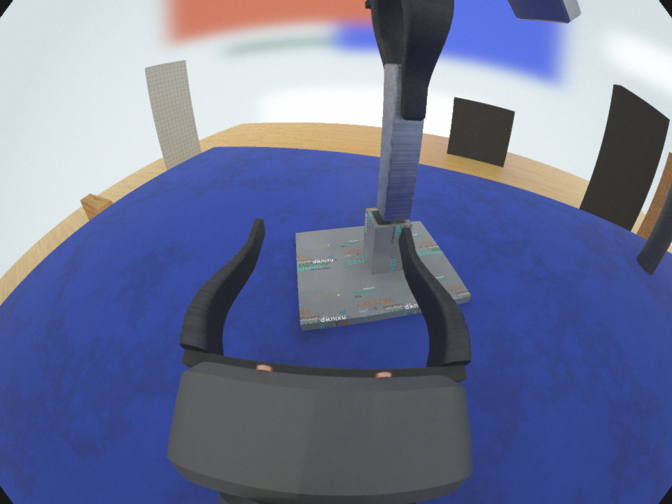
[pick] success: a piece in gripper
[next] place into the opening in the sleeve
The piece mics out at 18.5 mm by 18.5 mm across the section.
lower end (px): (392, 213)
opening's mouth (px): (388, 215)
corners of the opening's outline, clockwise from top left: (371, 209), (396, 208), (406, 222), (378, 224)
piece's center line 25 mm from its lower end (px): (396, 179)
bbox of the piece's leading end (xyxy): [377, 206, 408, 221]
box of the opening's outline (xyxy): [371, 208, 406, 224]
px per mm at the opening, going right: 1.5
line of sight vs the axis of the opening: 59°
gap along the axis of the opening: 3.6 mm
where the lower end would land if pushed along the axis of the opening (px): (392, 218)
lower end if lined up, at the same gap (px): (388, 211)
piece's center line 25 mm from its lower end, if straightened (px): (396, 179)
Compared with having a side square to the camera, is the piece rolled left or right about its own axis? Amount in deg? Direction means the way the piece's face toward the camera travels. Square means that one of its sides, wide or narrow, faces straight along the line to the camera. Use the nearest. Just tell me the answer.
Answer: right, 23°
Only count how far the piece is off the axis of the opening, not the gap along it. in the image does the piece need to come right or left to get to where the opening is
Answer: left
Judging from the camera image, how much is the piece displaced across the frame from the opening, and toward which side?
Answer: 2.9 mm toward the right
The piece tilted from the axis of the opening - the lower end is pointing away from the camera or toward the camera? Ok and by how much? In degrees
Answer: away, 3°
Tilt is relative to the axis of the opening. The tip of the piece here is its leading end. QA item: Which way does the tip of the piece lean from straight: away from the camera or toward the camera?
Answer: The tip leans 3° away from the camera.
